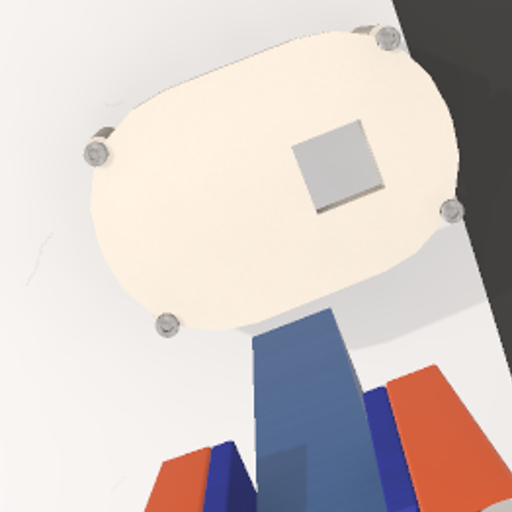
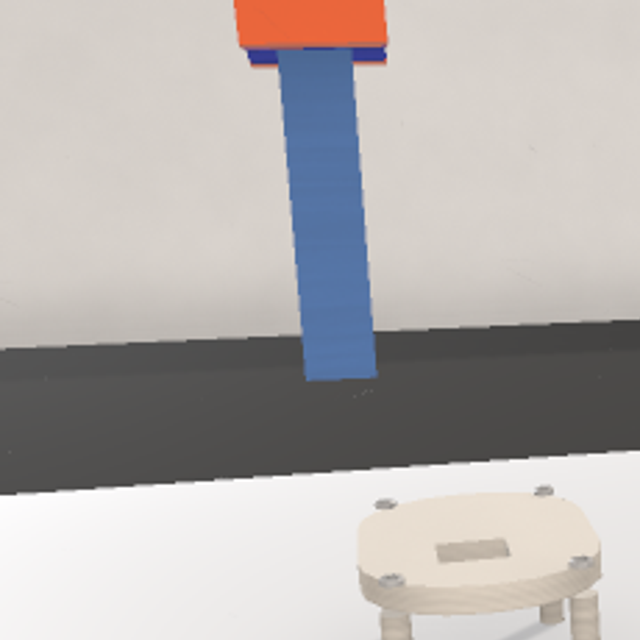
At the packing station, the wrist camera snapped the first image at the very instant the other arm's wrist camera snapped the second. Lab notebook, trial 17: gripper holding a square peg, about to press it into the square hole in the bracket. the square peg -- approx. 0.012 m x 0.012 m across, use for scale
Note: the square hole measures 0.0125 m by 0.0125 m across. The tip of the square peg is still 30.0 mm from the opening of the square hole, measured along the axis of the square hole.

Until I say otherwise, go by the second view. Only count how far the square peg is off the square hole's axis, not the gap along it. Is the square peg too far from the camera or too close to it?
Too far from the camera, by 16.7 mm.

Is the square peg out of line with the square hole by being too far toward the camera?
No

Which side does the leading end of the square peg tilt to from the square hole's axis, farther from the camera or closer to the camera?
Closer

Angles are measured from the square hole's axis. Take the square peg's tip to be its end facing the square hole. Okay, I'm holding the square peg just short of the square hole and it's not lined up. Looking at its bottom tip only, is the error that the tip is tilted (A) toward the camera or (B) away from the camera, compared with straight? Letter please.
A
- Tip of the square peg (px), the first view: (306, 359)
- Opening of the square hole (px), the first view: (338, 167)
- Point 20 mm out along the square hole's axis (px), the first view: (357, 181)
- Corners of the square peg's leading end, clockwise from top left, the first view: (252, 337), (330, 307), (359, 381), (282, 410)
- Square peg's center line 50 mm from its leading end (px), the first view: (334, 501)
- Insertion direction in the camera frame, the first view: [-0.09, -0.13, 0.99]
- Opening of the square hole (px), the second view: (472, 550)
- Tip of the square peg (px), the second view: (342, 375)
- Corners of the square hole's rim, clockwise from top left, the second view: (435, 544), (504, 538), (511, 556), (438, 563)
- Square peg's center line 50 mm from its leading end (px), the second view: (318, 85)
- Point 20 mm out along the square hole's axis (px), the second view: (463, 440)
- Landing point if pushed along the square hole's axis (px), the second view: (358, 535)
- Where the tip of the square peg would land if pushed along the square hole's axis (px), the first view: (287, 309)

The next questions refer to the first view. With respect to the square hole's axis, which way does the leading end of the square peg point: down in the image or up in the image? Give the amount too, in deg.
0°

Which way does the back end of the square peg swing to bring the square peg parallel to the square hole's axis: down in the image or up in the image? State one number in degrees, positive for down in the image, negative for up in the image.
0
